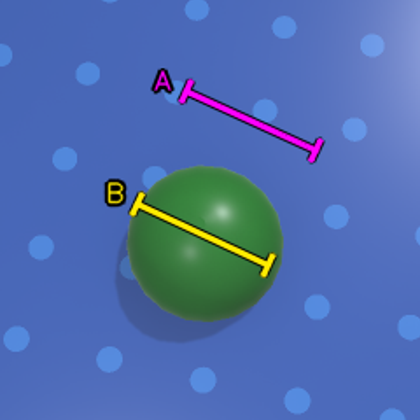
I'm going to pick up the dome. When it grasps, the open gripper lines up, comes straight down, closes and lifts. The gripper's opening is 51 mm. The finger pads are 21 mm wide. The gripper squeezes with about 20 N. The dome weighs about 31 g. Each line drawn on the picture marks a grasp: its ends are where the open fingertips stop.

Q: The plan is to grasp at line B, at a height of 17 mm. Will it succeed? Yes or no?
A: No
